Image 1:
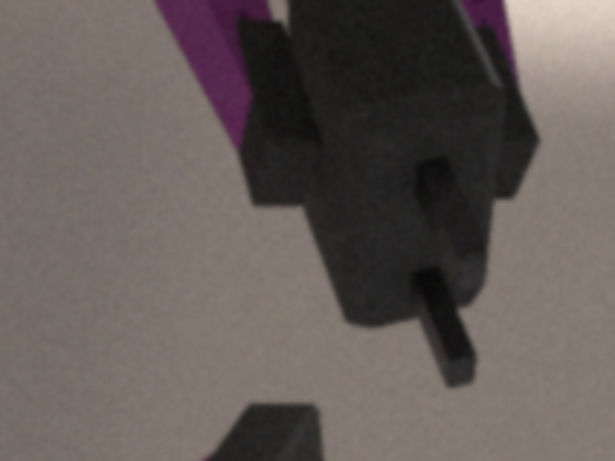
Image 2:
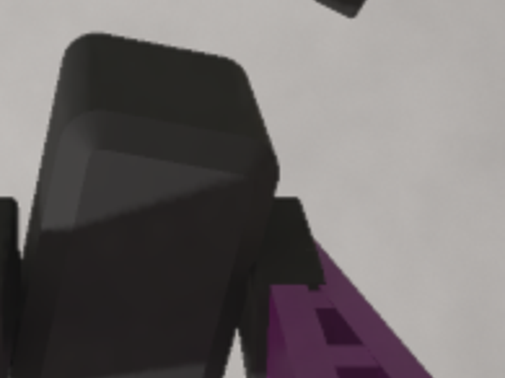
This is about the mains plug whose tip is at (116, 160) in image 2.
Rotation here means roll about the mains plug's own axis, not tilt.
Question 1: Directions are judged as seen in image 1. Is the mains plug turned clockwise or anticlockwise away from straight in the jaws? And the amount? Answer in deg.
12 degrees anticlockwise

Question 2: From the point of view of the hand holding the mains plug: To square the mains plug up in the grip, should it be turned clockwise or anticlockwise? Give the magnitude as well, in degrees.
12 degrees anticlockwise

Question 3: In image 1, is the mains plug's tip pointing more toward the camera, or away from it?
toward
